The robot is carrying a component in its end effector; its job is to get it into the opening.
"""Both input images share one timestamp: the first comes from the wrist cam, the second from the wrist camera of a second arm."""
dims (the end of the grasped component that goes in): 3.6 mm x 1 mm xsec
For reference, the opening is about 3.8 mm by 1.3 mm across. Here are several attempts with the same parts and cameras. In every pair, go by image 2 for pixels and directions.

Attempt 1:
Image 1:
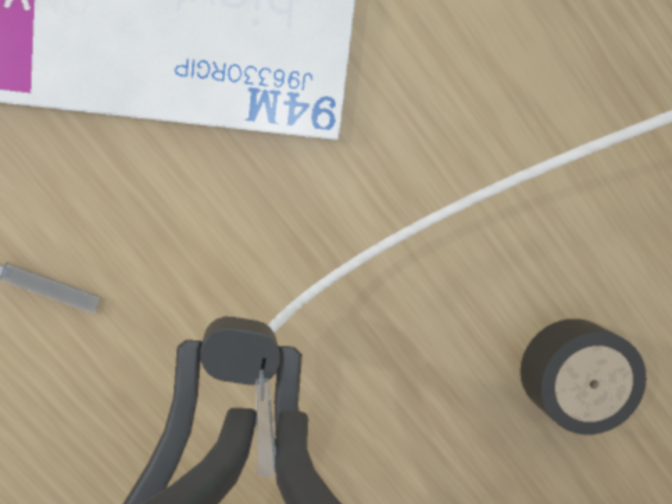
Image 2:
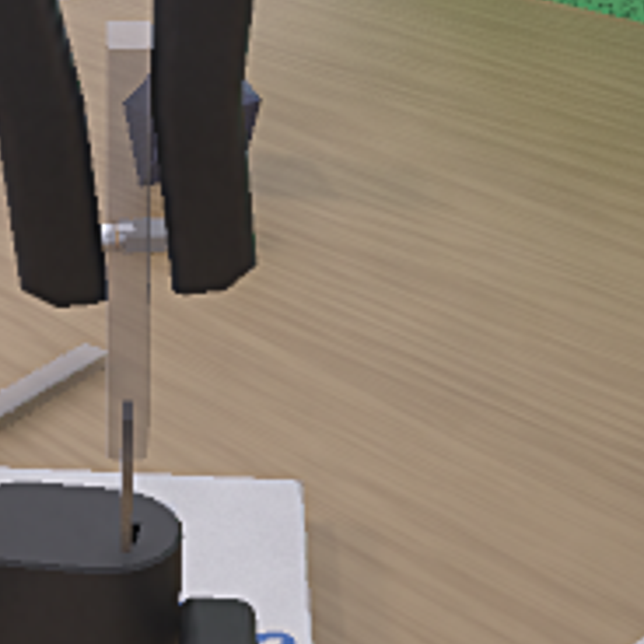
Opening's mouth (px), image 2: (132, 533)
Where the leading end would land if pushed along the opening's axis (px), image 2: (126, 550)
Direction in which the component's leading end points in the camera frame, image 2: [0.00, 0.90, 0.43]
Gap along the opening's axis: 0.8 mm

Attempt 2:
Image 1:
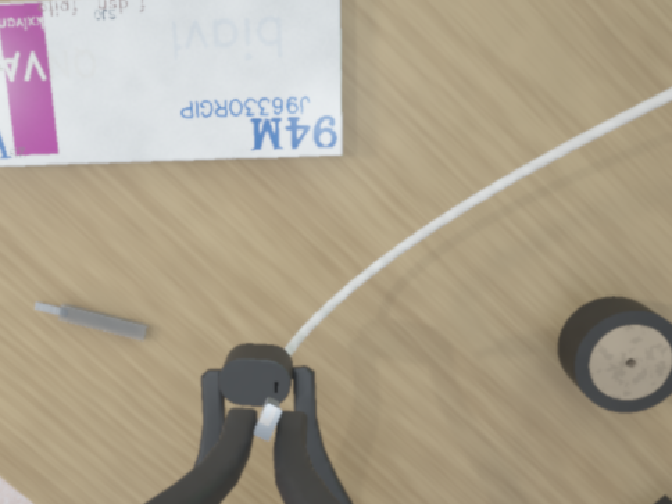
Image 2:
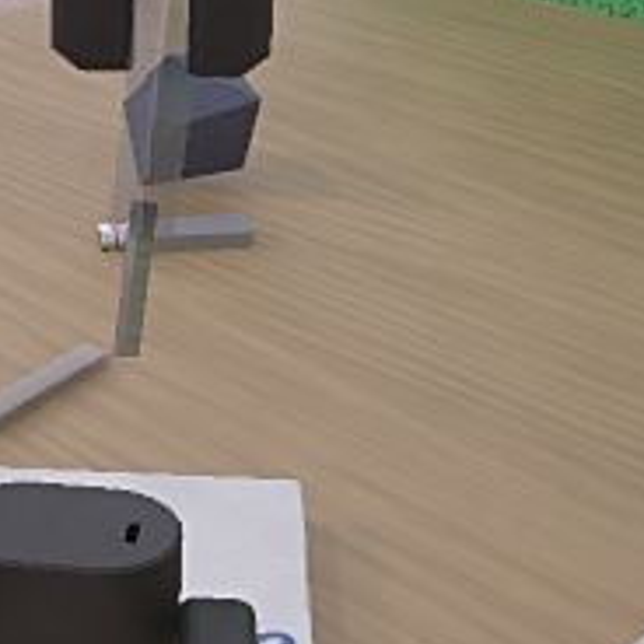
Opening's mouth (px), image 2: (132, 533)
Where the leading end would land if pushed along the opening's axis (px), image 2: (123, 529)
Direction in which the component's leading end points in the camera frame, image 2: [-0.12, 0.99, 0.02]
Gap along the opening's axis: 19.0 mm

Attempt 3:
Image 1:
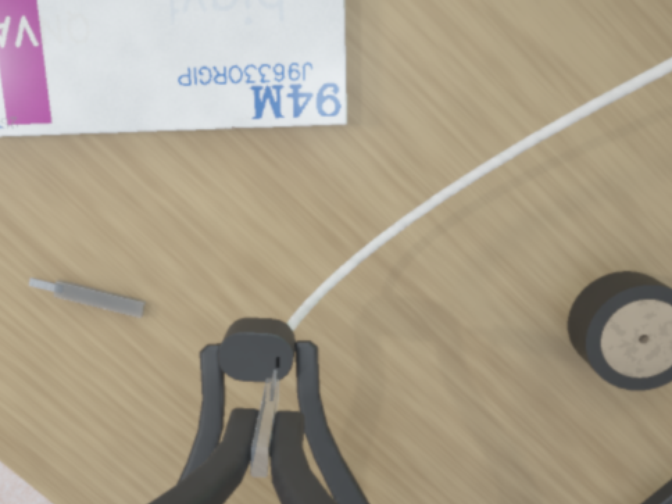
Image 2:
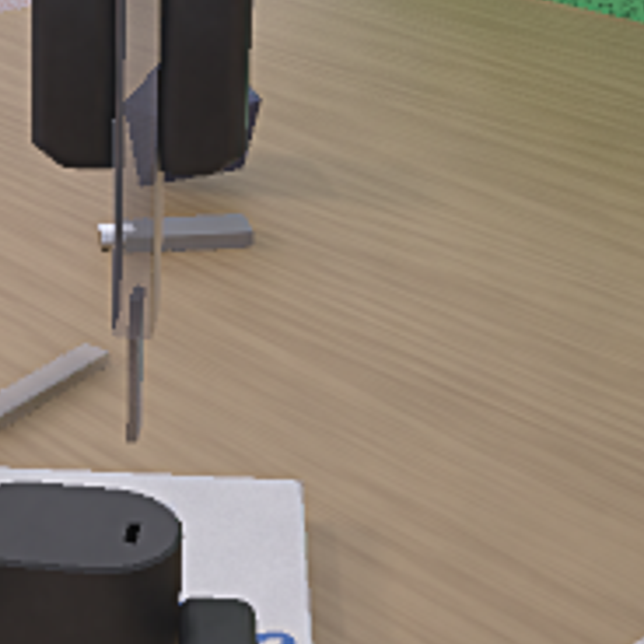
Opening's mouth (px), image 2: (132, 533)
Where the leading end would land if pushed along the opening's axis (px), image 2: (132, 533)
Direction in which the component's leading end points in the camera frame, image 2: [-0.01, 0.93, 0.36]
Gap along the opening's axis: 10.9 mm

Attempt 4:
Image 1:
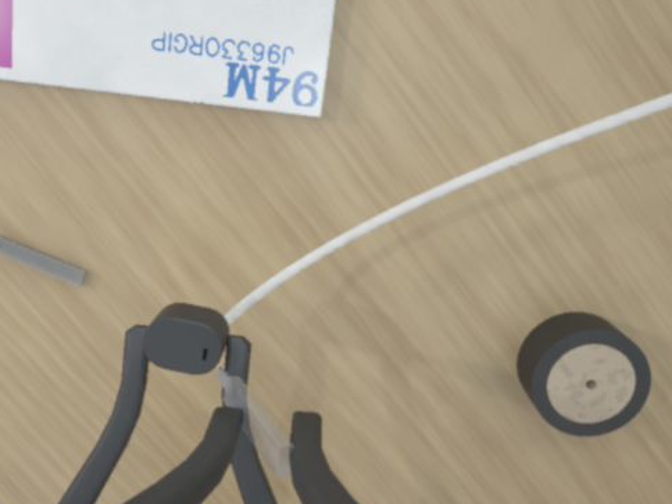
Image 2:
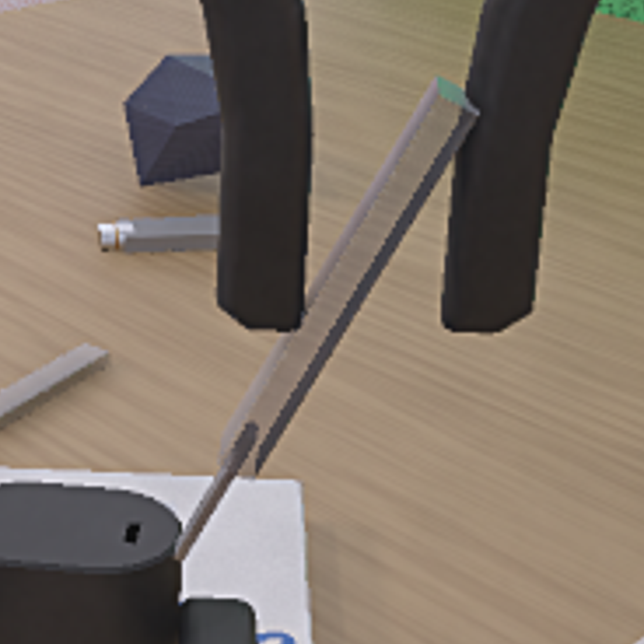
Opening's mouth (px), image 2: (132, 533)
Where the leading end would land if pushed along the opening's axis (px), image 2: (179, 559)
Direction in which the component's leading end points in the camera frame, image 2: [-0.44, 0.82, 0.36]
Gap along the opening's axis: 0.9 mm

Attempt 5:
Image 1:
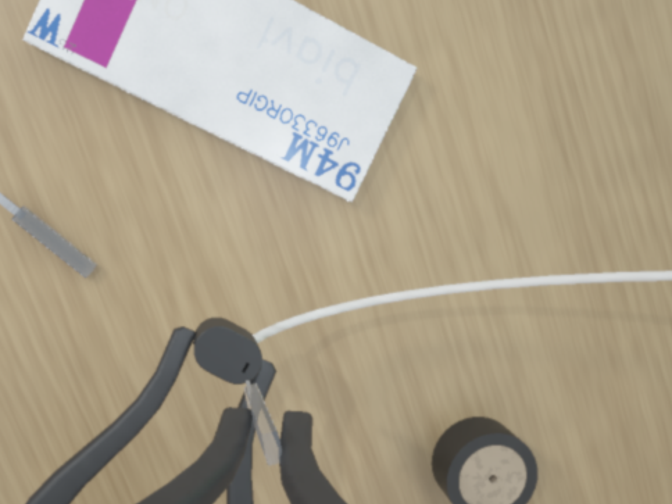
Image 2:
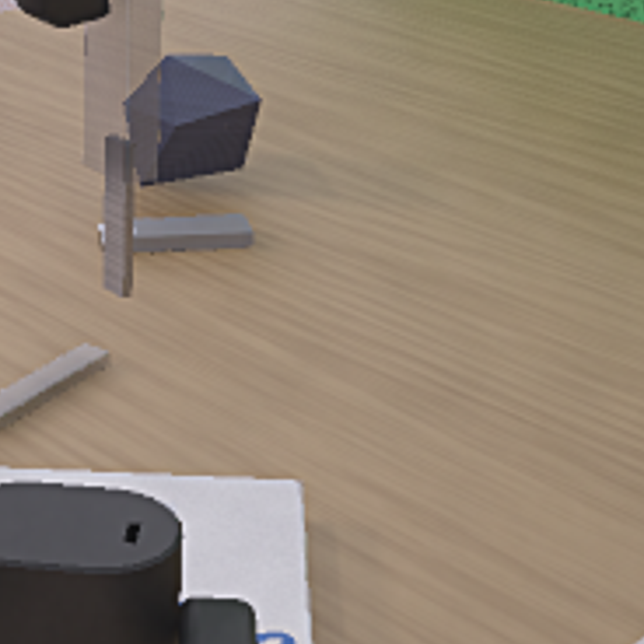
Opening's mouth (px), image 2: (132, 533)
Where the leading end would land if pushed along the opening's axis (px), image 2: (113, 528)
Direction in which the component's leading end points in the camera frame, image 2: [-0.02, 0.94, 0.34]
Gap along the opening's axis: 25.5 mm

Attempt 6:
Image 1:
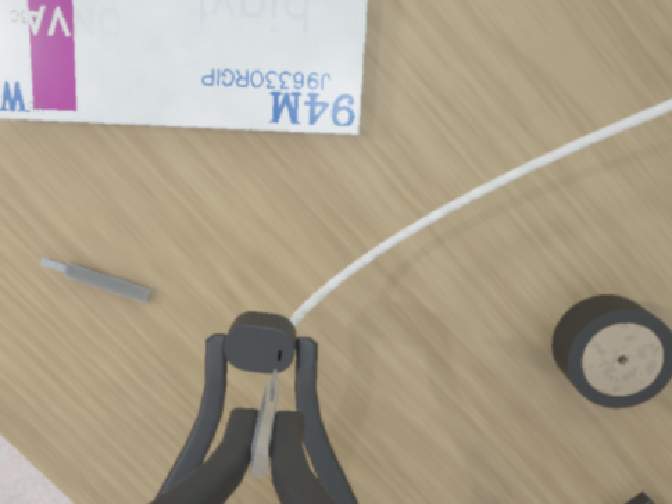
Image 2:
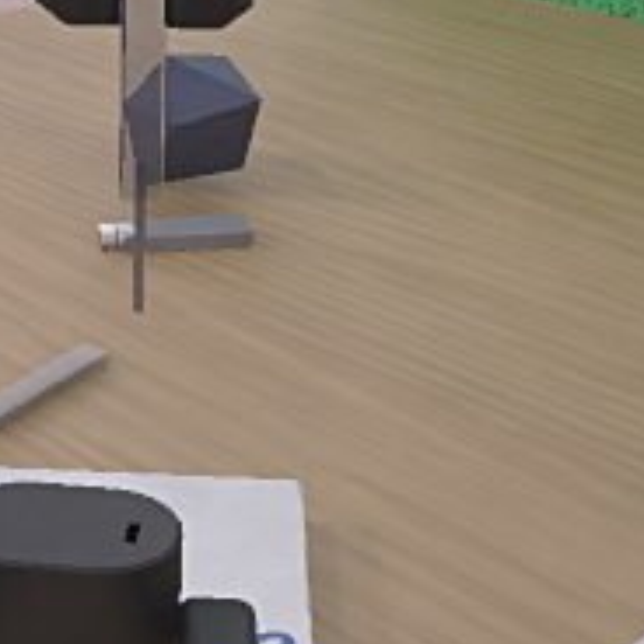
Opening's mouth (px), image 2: (132, 533)
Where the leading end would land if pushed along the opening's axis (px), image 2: (134, 521)
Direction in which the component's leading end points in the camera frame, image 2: [-0.01, 0.93, 0.36]
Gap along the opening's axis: 23.5 mm
